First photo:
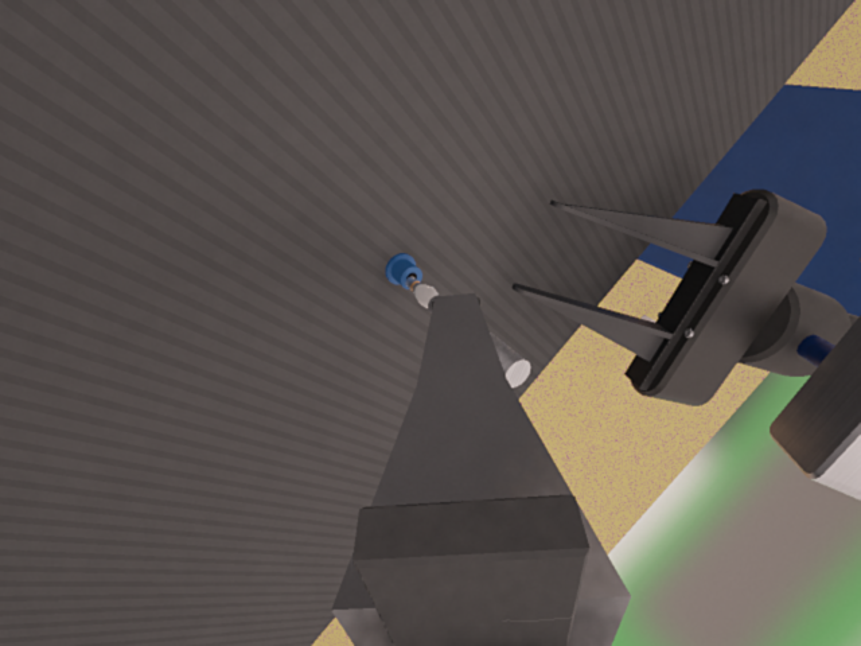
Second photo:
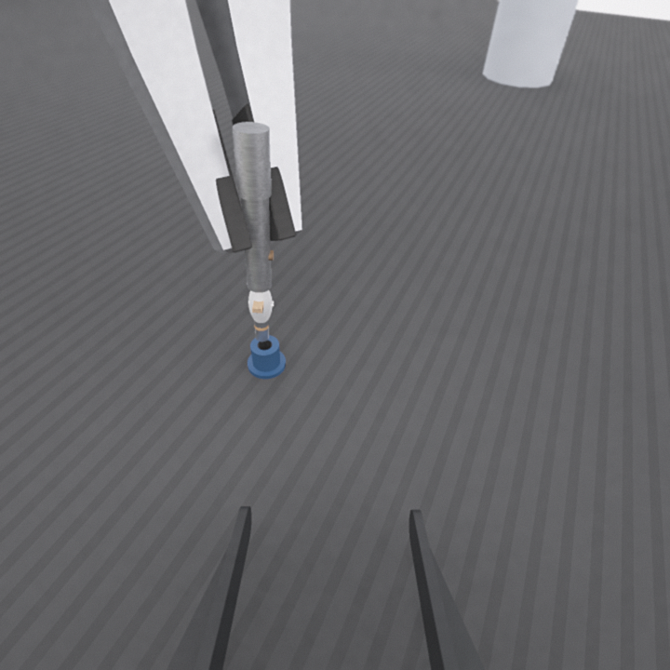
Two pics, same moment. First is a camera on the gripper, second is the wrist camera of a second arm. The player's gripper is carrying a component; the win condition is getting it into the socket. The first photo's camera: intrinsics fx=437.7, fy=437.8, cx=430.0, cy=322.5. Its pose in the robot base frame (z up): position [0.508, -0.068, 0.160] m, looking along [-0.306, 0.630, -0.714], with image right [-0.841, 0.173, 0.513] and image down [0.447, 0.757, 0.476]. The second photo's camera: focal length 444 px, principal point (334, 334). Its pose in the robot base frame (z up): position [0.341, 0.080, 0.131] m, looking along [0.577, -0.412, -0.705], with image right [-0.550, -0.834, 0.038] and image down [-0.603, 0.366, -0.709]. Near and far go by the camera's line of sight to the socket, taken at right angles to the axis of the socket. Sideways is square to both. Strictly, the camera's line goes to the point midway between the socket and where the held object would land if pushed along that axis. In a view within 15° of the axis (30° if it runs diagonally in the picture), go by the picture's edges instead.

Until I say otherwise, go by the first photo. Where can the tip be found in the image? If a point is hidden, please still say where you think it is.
(410, 281)

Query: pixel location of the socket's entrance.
(411, 278)

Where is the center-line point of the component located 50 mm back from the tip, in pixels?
(474, 336)

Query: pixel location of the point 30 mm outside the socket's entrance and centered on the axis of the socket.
(449, 309)

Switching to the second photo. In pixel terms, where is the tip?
(262, 337)

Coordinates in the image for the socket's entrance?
(264, 344)

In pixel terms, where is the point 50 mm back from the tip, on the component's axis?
(255, 211)

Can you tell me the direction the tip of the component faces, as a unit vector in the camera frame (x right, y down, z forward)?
[-0.07, 0.75, 0.66]

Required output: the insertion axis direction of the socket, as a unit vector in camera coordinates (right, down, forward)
[-0.04, 0.71, 0.70]

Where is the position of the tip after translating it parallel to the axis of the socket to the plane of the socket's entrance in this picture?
(262, 341)

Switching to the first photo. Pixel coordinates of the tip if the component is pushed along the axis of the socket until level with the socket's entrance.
(407, 279)

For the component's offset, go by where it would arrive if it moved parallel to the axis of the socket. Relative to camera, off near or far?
Near

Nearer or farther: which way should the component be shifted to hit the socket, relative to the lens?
Farther

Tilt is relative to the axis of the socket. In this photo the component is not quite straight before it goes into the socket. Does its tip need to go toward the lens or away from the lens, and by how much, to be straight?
Toward the lens, 4.0°

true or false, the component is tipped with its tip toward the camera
false

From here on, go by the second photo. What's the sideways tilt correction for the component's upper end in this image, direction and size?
Left, 2.4°
